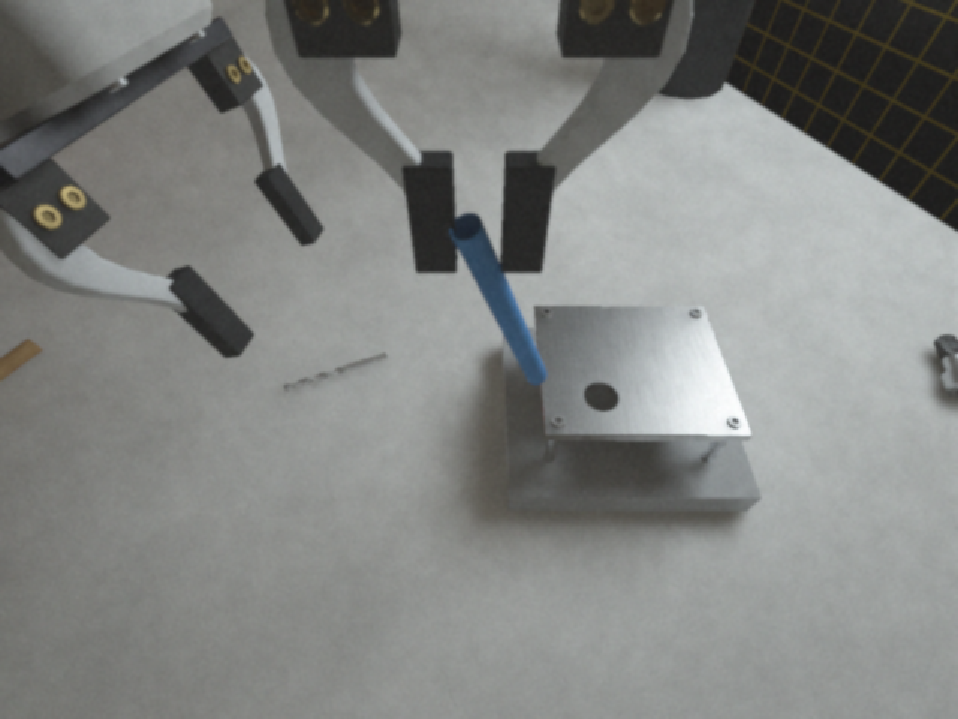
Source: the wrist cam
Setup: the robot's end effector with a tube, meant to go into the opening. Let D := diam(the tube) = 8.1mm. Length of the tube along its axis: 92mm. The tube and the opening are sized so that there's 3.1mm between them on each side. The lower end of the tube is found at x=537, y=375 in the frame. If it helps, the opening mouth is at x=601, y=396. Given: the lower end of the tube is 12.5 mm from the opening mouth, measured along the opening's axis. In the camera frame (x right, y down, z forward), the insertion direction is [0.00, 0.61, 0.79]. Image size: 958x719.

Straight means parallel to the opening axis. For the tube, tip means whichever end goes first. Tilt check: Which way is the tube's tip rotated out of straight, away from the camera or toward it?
The tip is rotated 17° away from the camera.

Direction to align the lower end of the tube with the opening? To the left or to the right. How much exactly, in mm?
Right, 26.5 mm

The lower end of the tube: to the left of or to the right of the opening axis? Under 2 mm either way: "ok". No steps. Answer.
Left

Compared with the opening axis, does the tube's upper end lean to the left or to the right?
Left

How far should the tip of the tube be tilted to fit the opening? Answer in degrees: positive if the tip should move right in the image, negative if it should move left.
-12°
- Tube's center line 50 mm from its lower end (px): x=507, y=313
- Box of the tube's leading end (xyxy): [526, 366, 547, 385]
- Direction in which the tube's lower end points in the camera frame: [0.28, 0.40, 0.87]
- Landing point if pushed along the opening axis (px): x=534, y=393
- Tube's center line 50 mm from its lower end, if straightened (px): x=551, y=281
